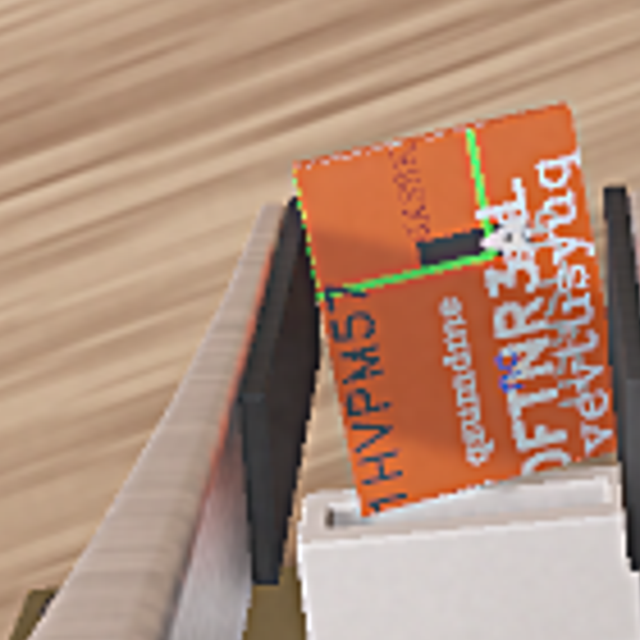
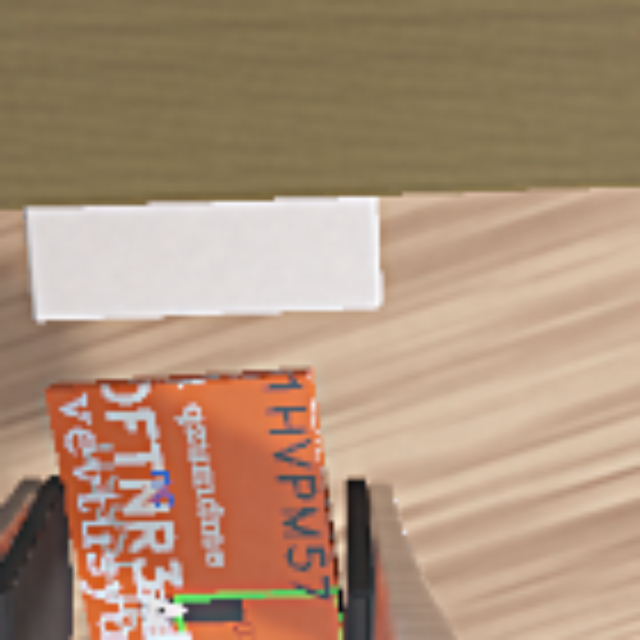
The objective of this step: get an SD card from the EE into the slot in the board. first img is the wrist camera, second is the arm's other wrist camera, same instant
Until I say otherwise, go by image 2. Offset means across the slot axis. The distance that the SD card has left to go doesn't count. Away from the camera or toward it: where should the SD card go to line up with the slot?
Away from it
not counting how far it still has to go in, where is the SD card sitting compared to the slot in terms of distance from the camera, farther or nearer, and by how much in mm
nearer, 4.6 mm
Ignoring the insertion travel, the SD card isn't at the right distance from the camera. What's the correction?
Move it farther from the camera.
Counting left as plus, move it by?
-3.4 mm
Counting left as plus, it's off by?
3.4 mm
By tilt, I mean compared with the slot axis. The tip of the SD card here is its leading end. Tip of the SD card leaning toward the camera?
Yes
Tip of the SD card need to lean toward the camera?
No
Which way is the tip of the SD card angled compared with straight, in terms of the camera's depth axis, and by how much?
Toward the camera, 4°
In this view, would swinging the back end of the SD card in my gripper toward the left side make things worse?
No
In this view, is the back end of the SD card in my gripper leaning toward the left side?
No
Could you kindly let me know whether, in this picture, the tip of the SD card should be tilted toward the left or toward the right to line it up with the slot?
The tip should be tilted toward the right.
